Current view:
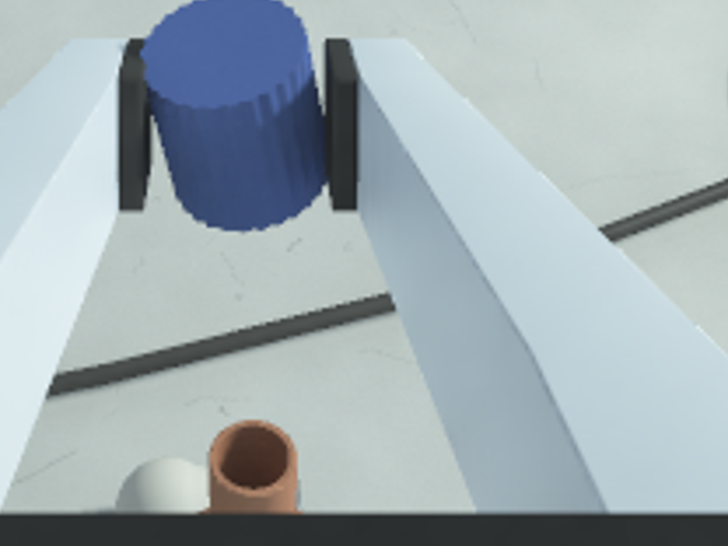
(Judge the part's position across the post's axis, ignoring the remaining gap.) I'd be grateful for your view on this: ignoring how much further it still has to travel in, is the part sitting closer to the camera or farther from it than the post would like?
farther

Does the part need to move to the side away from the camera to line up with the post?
No

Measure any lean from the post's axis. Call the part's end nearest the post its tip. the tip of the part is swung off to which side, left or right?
right

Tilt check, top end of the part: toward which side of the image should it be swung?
Right

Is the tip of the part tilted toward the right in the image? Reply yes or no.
yes
